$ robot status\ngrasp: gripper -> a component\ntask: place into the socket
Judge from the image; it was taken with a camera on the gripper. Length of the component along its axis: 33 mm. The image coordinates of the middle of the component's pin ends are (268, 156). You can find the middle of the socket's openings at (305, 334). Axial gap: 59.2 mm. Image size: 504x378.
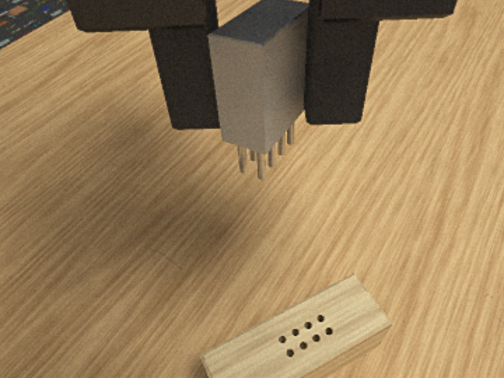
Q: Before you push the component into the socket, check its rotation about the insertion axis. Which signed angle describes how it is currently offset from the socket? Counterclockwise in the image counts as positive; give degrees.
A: +33°

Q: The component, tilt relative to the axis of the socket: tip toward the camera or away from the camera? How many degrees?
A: Toward, 6°

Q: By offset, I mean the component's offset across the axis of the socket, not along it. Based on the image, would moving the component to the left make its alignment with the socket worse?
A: Yes

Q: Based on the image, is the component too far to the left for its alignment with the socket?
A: Yes

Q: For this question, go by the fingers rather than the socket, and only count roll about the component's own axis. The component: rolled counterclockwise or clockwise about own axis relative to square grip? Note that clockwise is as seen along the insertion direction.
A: Clockwise

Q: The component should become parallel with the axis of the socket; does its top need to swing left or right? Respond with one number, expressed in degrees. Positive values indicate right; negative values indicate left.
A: 0

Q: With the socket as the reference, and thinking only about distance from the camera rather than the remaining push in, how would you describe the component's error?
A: Further from the camera than the target

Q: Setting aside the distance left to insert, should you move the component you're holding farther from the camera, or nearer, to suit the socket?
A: Nearer

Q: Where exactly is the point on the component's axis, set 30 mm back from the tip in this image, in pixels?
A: (264, 34)

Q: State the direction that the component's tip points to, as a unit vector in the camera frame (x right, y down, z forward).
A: [0.04, 0.67, 0.74]

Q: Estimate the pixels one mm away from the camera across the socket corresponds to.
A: 2.9

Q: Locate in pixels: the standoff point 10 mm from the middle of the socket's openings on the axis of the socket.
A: (307, 324)

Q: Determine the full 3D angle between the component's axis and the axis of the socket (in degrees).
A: 6°
